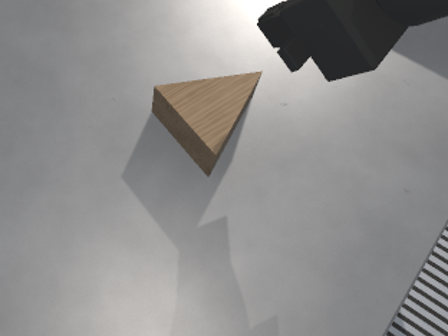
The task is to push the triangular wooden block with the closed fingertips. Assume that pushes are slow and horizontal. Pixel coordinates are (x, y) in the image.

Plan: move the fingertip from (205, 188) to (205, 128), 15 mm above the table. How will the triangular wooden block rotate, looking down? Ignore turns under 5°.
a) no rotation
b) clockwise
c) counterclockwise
c
